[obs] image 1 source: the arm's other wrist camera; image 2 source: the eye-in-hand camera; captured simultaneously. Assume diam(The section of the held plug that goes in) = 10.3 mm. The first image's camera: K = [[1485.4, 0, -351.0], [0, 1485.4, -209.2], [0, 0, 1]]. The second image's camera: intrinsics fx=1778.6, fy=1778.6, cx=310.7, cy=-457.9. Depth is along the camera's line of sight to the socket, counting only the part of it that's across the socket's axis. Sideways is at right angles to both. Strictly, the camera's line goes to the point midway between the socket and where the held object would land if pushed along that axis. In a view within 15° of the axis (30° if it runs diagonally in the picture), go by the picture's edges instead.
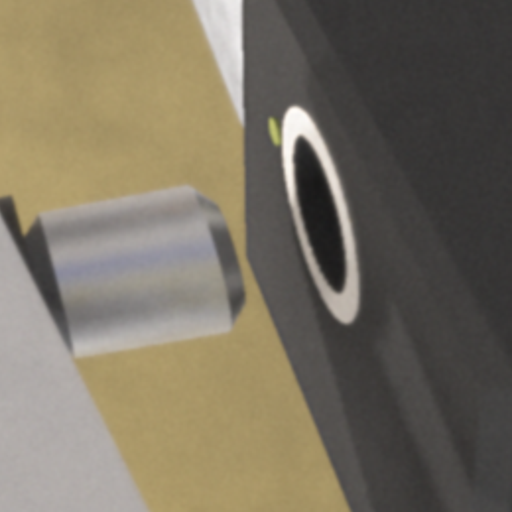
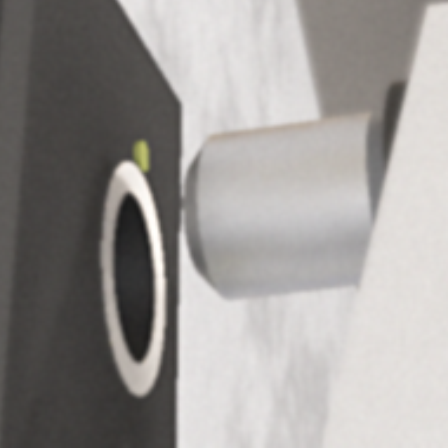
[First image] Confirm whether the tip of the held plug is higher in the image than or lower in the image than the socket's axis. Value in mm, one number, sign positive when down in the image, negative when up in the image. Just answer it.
2.0

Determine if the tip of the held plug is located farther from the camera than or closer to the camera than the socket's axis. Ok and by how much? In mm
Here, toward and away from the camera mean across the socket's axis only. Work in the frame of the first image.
farther, 4.4 mm

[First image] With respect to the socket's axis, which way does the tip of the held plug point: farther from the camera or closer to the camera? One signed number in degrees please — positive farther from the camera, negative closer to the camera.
-2

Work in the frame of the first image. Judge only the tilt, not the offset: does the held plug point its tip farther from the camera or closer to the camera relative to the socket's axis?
closer

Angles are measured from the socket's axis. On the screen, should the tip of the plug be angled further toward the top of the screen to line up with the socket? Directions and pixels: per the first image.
No

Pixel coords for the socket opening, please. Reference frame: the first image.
[319, 212]

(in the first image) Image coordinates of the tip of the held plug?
[229, 253]

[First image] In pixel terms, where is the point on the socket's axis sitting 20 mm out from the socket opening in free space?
[27, 248]

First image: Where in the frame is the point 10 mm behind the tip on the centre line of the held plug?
[89, 278]

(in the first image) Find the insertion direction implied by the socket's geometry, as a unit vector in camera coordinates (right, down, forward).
[0.98, -0.16, -0.13]

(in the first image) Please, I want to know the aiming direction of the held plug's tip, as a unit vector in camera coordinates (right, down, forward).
[0.96, -0.23, -0.15]

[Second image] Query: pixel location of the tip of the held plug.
[200, 218]

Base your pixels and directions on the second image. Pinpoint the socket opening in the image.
[134, 276]

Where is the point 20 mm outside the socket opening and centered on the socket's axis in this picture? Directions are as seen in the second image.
[430, 243]

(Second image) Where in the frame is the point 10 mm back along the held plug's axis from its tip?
[348, 199]

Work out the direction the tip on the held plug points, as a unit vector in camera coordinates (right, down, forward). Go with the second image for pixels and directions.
[-0.96, 0.20, 0.19]

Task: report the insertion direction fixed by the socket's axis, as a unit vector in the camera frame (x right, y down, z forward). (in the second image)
[-0.98, 0.16, 0.13]

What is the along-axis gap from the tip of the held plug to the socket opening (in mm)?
5.7 mm

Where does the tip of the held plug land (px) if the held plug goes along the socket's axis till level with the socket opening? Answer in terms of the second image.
[115, 228]

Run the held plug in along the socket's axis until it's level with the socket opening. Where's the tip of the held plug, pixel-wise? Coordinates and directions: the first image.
[311, 243]
